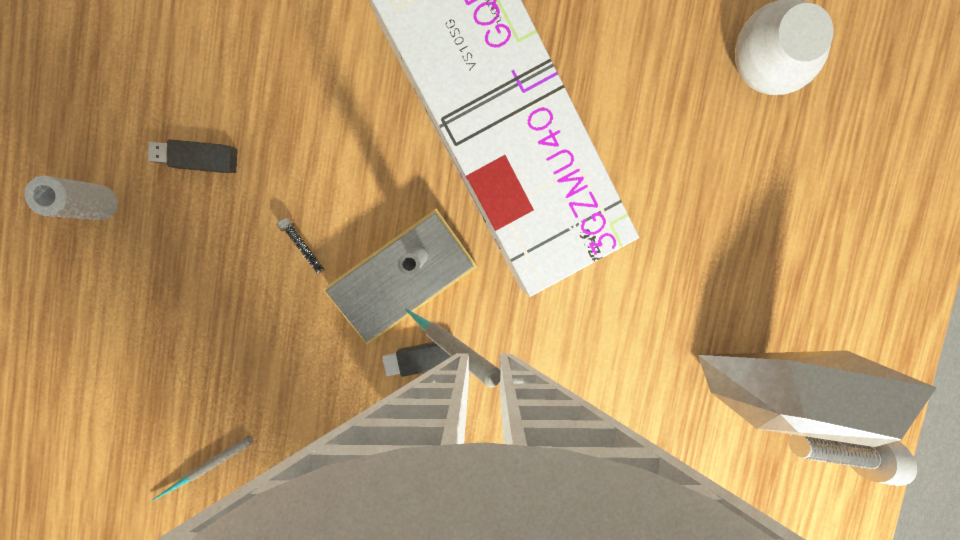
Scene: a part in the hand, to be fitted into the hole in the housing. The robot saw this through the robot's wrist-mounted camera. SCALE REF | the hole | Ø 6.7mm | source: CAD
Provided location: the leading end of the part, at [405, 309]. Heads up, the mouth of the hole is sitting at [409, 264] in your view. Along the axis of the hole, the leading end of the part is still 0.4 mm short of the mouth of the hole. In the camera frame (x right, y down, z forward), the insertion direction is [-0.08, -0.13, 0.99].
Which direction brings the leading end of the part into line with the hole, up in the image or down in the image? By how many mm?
up, 22.4 mm
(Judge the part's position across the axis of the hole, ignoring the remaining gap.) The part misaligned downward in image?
Yes
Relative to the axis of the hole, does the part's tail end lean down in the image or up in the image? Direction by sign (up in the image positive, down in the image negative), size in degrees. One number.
-4
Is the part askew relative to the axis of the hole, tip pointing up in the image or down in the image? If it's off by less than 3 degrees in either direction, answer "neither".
up
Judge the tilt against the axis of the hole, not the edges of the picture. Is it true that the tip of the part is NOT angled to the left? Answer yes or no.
no
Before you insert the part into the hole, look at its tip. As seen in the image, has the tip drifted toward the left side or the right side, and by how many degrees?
The left side, 28 degrees
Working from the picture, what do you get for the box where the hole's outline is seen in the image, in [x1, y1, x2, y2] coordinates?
[402, 257, 416, 270]
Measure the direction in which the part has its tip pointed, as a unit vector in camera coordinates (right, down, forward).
[-0.53, -0.18, 0.83]
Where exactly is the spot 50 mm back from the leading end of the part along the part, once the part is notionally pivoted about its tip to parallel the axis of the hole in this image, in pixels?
[385, 344]
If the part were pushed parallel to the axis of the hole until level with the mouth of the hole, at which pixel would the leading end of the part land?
[405, 309]
